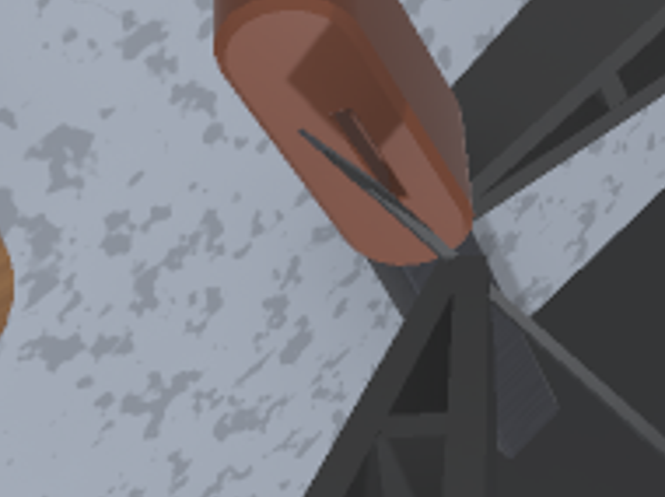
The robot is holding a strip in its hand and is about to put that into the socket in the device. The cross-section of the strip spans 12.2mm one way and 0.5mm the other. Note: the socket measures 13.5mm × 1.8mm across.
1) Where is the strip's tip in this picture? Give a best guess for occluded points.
(337, 155)

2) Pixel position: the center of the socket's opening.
(371, 157)

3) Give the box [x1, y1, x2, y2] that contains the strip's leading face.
[297, 127, 373, 182]

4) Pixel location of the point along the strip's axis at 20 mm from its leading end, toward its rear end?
(464, 269)

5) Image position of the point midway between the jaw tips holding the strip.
(590, 303)

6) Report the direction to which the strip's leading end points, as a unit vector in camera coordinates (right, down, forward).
[-0.65, -0.54, 0.53]

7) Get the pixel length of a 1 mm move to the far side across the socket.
7.1

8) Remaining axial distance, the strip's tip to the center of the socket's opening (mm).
3.0 mm

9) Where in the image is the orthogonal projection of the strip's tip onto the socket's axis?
(373, 180)

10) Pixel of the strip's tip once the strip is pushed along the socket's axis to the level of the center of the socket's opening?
(335, 132)

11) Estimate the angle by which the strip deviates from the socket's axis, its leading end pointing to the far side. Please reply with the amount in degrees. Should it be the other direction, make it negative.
8

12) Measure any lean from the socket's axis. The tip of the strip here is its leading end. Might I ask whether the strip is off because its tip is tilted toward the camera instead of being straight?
No

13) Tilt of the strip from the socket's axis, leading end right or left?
Left

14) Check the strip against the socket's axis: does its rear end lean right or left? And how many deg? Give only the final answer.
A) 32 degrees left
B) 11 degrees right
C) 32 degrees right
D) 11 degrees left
C

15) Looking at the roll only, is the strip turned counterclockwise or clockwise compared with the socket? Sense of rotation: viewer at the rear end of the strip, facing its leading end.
Counterclockwise

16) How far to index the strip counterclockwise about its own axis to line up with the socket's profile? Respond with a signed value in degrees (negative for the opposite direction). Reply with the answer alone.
-13

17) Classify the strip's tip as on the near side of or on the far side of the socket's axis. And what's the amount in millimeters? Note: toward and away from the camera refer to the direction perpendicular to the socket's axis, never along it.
3.7 mm to the near side

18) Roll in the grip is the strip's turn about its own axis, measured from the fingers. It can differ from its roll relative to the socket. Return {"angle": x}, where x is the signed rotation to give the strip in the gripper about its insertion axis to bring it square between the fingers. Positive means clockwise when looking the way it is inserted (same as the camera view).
{"angle": 33}

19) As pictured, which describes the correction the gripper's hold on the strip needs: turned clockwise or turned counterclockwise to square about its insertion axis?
It needs to be turned clockwise.
